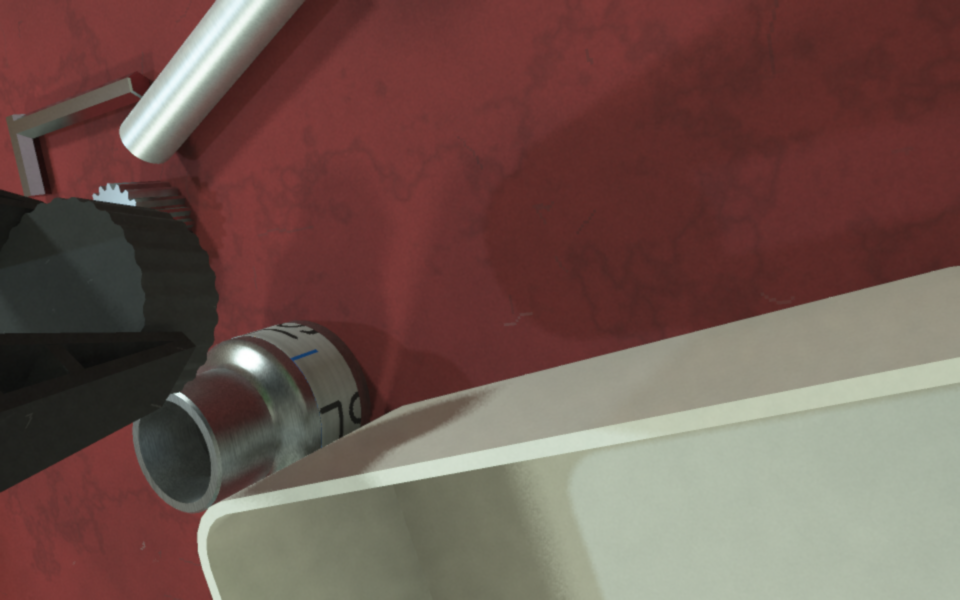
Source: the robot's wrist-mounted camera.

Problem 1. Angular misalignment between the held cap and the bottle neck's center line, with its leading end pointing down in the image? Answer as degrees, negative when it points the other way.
8

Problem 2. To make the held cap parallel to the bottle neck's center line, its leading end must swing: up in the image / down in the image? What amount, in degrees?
8° up

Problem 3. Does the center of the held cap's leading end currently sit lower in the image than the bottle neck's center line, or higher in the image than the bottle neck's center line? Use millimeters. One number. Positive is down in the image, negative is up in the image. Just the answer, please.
-29.7

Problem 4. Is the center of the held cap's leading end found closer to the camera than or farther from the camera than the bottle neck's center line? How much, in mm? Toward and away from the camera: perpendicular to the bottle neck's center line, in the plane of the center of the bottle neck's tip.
28.8 mm closer

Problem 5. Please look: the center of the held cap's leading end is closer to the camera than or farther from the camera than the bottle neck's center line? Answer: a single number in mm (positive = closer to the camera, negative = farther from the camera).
28.8

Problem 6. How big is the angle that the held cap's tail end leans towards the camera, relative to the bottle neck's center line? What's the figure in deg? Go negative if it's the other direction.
11

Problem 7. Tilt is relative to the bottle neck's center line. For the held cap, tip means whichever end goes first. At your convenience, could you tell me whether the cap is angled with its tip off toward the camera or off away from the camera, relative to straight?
Away

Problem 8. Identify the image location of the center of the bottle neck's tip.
(173, 452)

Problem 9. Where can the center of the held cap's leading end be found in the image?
(142, 305)

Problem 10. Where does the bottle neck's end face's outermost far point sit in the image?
(137, 460)

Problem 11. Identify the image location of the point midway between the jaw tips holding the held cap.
(100, 300)

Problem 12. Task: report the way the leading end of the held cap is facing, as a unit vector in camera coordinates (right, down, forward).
[0.38, 0.00, 0.93]

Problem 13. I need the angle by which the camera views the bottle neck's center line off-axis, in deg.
57

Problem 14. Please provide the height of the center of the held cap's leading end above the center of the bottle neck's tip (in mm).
15.3

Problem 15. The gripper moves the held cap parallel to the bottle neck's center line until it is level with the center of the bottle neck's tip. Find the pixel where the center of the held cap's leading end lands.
(209, 290)

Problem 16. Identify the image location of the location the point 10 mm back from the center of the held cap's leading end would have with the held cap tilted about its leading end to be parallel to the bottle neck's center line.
(90, 316)

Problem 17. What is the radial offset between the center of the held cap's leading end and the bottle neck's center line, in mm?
41.3
